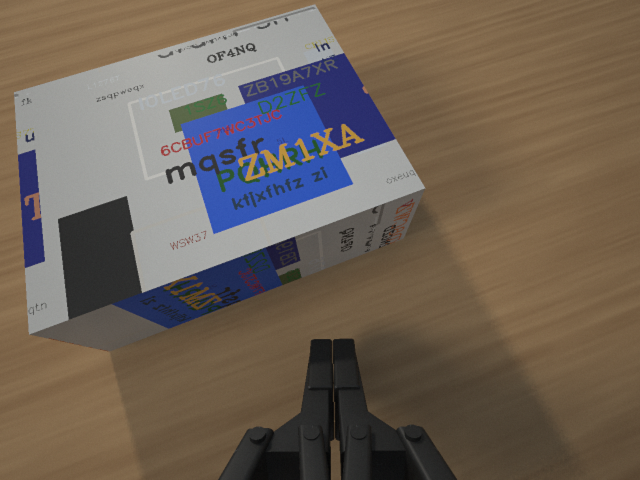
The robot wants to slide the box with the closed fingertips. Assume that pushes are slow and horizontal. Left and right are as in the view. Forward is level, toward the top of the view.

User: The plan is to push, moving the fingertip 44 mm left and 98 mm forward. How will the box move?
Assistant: It slides, and turns counterclockwise by about 15° (seen from above).

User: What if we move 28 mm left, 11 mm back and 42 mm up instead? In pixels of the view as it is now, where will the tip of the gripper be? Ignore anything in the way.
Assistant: (237, 391)
